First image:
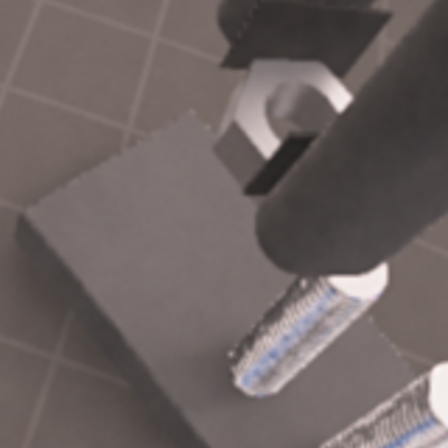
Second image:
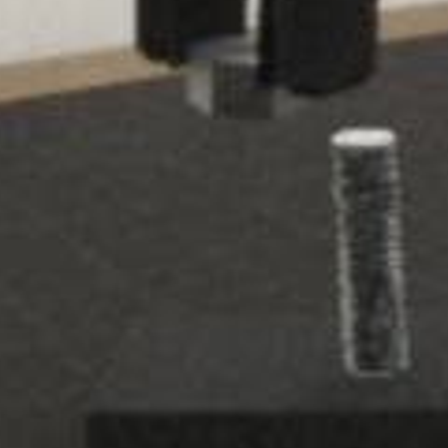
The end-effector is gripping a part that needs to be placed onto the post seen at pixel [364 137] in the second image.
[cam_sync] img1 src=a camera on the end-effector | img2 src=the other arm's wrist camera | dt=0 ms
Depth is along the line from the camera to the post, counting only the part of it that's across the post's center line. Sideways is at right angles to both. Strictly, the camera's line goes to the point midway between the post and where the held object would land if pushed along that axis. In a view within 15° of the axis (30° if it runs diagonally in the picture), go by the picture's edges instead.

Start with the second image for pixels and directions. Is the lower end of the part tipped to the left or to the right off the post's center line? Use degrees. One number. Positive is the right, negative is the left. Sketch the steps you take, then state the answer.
Lower end at x=249, y=104
10 mm back along its center line: x=250, y=39
If it were straight, that would be at x=245, y=38
The difference has a component of 5.4 px to the right
At about 6.75 px/mm, that's 5.4 / 6.75 = 0.8 mm
Its back end leans asin(0.8 / 10) = 5° that way, so its lower end points to the left
Answer: -5
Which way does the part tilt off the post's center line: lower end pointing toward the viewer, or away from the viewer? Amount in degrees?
3° away
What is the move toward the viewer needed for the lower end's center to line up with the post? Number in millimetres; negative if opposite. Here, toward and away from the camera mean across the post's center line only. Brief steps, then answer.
The second image: lower end at x=249, y=104, post at x=364, y=137
The first image: lower end at x=277, y=151, post at x=356, y=265
Let g be the gap along the axis, d the offset away from the second image's camera, and s the offset to the right in the second image
s ≈ -16.9 mm
In the second image it looks 5.6 mm out along the axis: 0.97 g + 0.24 d + 0.01 s = 5.6
In the first image it looks 3.3 mm out along the axis: 0.62 g + 0.79 d + 0.01 s = 3.3
Solving: g = 6.0 mm, d = -0.3 mm
Answer: -0.3
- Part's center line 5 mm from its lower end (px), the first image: x=293, y=132
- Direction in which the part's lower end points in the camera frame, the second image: [-0.06, 0.97, 0.26]
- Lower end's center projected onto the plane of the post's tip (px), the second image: x=252, y=144
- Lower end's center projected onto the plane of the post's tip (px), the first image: x=261, y=176
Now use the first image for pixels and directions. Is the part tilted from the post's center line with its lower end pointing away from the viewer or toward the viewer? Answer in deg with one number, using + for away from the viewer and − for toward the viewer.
3
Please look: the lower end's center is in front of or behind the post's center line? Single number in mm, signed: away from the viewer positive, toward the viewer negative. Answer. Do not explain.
1.1
